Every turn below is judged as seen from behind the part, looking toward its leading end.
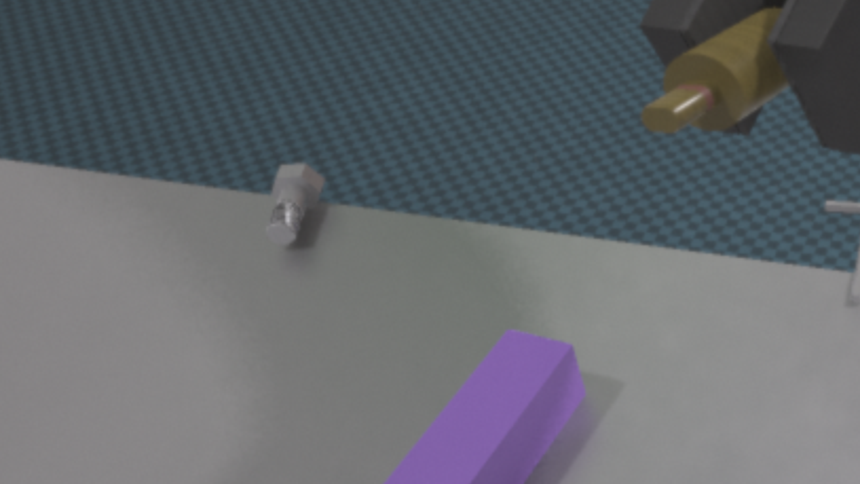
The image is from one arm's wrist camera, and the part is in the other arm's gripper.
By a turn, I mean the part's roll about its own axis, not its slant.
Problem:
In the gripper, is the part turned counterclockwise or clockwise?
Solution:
Clockwise
